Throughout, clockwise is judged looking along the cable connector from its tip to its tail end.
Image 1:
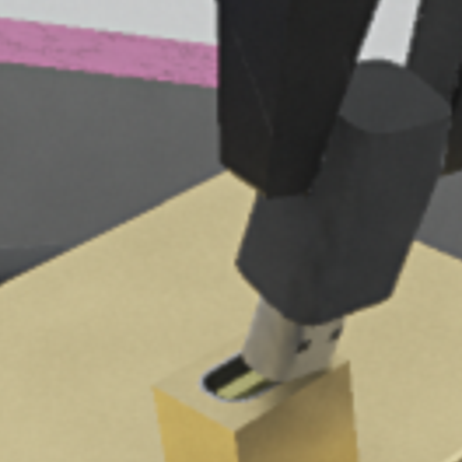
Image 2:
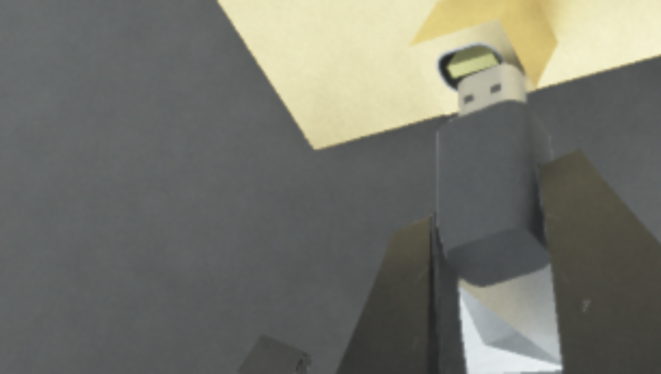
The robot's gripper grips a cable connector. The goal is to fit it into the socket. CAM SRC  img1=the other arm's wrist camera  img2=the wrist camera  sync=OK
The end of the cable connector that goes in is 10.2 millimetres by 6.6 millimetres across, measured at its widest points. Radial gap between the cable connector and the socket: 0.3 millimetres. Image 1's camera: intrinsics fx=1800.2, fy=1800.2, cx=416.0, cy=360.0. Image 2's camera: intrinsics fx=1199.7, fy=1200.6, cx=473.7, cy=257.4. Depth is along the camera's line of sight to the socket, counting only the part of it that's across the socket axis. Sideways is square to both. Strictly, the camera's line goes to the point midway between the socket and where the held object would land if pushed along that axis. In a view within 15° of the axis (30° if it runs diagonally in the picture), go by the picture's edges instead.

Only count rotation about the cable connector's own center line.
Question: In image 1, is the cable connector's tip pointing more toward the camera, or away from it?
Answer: Away
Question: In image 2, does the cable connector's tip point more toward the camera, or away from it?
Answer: Away
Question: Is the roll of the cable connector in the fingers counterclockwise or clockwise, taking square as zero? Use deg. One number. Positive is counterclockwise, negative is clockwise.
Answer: -1
